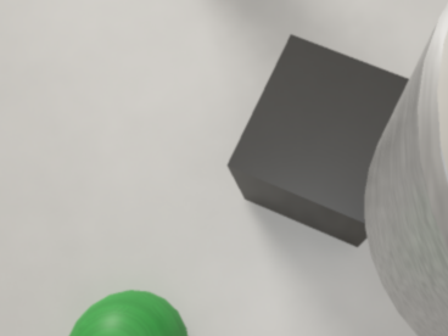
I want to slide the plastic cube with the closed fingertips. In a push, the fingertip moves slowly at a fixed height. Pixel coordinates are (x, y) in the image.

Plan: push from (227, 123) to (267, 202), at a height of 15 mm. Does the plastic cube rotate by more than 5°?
Yes.
